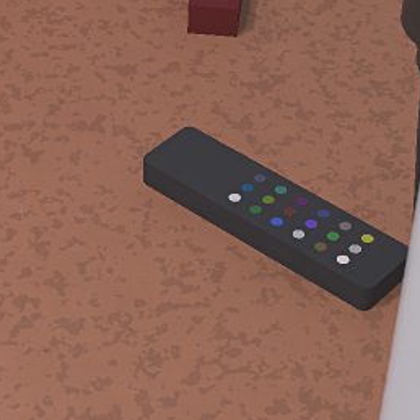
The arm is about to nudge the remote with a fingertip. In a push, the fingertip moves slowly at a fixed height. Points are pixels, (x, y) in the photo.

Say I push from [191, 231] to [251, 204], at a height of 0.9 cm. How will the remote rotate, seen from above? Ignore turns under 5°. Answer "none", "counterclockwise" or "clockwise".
clockwise
